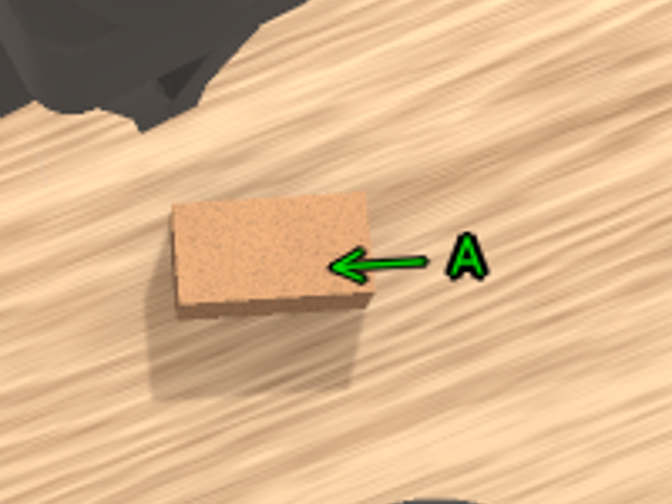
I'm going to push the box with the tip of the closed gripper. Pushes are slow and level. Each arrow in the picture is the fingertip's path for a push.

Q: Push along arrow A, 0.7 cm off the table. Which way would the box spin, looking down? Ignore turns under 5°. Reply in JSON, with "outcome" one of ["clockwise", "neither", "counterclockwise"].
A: {"outcome": "neither"}
